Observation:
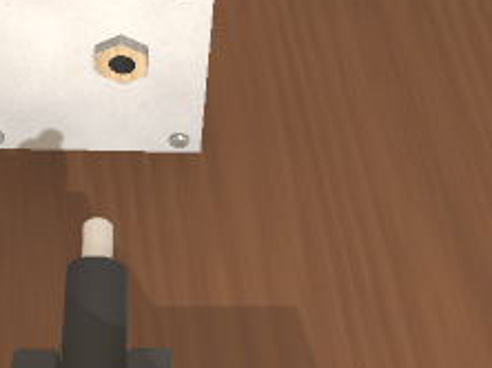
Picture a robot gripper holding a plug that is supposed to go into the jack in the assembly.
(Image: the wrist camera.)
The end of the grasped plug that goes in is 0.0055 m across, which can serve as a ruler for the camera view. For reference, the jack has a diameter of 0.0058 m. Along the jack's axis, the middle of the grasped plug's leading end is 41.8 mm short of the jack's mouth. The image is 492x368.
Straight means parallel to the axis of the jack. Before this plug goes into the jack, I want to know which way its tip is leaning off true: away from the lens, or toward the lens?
Away from the lens
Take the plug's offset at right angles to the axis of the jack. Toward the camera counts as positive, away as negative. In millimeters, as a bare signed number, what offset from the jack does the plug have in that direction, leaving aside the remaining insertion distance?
3.1
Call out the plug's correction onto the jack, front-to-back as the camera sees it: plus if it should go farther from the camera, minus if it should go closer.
+3.1 mm
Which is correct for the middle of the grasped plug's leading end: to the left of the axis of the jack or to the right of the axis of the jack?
left
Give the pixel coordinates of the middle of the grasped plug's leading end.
[98, 223]
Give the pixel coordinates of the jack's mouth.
[122, 64]
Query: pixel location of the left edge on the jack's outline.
[108, 63]
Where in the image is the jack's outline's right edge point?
[135, 65]
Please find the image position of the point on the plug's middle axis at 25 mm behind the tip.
[94, 340]
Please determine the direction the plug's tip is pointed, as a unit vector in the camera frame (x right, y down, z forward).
[-0.06, -0.87, 0.49]
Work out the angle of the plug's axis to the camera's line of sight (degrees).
54°
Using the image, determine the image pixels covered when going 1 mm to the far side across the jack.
3.2
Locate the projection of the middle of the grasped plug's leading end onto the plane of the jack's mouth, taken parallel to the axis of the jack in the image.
[103, 53]
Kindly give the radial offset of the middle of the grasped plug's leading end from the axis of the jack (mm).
5.1 mm
